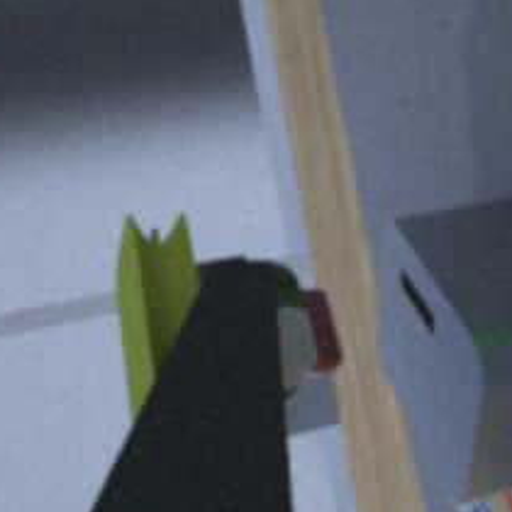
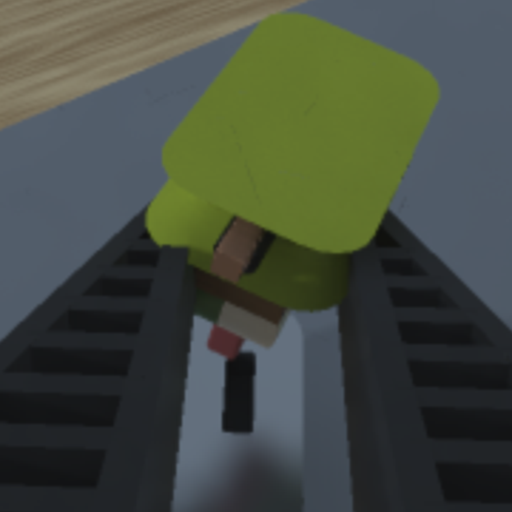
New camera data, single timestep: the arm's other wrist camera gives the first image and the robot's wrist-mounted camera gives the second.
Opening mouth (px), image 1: (417, 301)
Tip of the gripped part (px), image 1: (330, 329)
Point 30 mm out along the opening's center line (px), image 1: (277, 332)
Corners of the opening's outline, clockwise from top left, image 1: (401, 266), (435, 318), (433, 337), (400, 285)
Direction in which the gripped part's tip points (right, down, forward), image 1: [0.93, -0.02, 0.37]
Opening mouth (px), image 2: (239, 390)
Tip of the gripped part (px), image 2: (239, 319)
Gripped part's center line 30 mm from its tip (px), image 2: (293, 171)
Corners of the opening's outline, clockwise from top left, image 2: (226, 350), (256, 351), (253, 433), (221, 432)
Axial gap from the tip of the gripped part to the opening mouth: 20 mm
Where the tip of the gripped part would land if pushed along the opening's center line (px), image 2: (237, 401)
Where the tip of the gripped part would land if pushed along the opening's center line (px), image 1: (421, 308)
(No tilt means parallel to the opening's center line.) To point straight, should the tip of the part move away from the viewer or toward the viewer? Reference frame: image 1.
toward
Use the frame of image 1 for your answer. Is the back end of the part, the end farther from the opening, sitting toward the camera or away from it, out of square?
Toward the camera
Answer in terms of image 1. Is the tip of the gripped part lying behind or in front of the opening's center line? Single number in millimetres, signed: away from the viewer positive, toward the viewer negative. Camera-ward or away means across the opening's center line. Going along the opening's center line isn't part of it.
-2
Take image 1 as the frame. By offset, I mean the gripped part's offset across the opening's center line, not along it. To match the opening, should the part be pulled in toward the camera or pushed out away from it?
Pushed out
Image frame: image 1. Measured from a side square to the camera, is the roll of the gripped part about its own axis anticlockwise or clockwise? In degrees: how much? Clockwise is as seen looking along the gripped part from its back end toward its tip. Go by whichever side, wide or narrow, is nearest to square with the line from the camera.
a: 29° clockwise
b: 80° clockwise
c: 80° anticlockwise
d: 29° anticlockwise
d
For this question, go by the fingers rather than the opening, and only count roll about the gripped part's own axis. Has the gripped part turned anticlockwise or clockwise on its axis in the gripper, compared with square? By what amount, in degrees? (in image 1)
Clockwise, 20°
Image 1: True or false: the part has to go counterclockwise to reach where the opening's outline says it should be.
True.
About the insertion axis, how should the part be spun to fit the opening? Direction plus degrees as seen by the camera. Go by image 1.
CCW 20°
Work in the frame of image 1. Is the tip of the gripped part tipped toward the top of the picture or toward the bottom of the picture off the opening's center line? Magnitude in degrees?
Down, 9°
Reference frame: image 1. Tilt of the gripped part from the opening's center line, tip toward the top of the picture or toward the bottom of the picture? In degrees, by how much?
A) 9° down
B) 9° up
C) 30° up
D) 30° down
A
